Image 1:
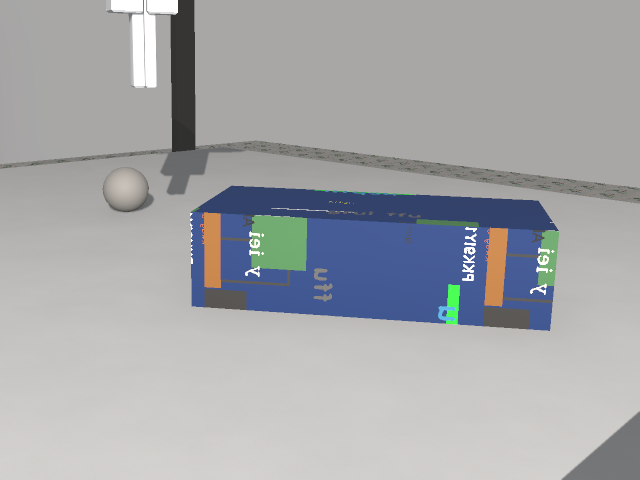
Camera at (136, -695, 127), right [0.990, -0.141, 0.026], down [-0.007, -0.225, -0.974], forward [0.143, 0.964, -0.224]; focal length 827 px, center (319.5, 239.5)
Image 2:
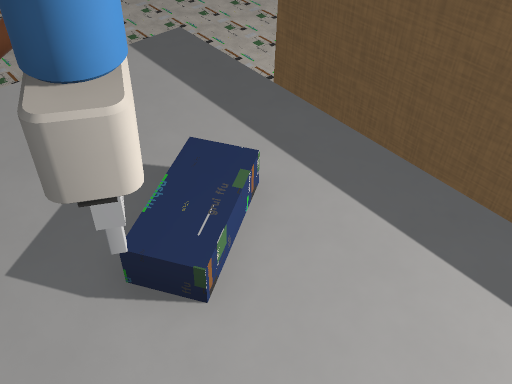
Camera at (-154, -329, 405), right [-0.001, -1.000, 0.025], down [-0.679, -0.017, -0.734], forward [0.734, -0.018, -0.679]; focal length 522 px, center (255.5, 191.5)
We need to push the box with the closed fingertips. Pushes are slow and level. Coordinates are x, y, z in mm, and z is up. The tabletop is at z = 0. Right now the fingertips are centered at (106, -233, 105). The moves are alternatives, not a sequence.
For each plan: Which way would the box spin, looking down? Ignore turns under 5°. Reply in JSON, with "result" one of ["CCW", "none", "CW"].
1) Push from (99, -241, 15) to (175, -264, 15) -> {"result": "none"}
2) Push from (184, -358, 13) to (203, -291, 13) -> {"result": "CW"}
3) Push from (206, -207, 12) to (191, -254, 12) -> {"result": "CCW"}
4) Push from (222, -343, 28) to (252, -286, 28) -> {"result": "CCW"}
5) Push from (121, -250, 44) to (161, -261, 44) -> {"result": "none"}
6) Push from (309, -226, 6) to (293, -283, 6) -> {"result": "CW"}
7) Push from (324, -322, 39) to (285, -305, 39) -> {"result": "none"}
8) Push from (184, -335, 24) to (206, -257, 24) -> {"result": "CW"}
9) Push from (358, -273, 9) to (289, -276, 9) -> {"result": "none"}
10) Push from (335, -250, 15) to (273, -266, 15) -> {"result": "CW"}
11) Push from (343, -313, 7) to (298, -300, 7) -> {"result": "none"}
